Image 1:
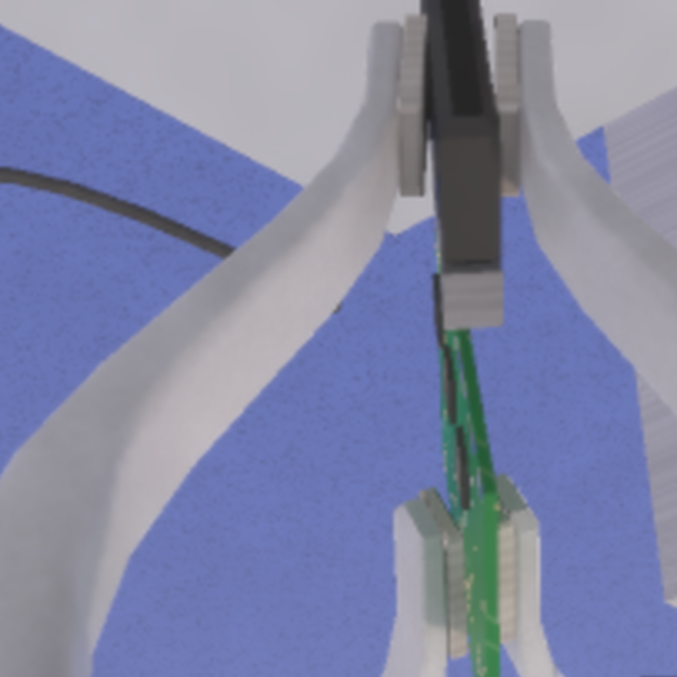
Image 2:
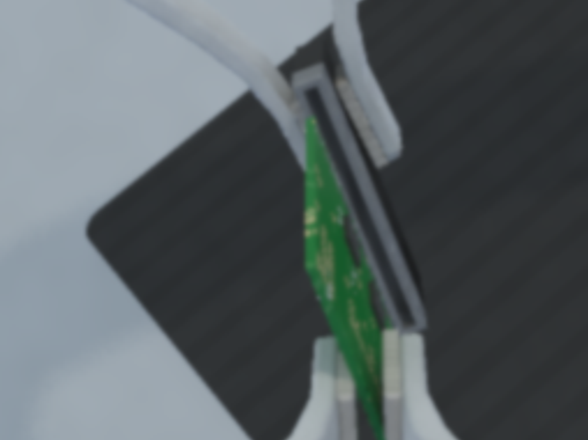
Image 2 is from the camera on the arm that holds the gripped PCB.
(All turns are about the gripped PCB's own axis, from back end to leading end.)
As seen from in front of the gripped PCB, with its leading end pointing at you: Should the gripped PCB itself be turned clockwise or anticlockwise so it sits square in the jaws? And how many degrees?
Anticlockwise, 15 degrees
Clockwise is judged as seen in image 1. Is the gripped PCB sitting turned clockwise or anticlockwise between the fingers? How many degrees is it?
Clockwise, 15 degrees
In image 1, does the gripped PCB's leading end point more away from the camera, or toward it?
Toward
